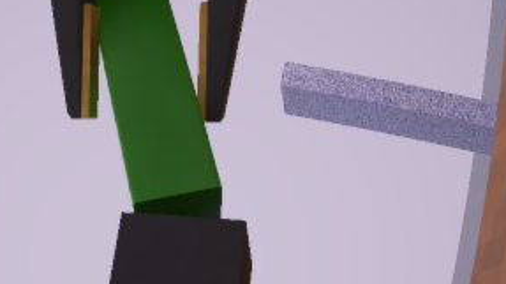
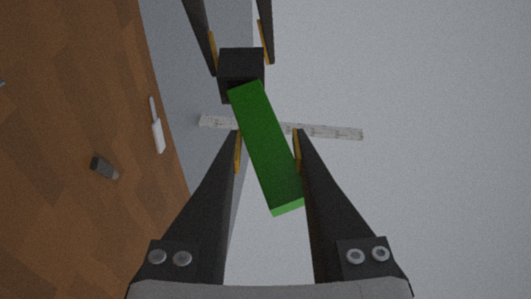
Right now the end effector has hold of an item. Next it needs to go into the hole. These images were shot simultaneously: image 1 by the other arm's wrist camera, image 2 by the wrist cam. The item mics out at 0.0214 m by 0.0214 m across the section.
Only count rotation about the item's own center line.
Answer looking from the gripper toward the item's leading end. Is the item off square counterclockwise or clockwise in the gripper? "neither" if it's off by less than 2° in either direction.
Counterclockwise

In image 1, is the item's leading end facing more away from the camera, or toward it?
Toward
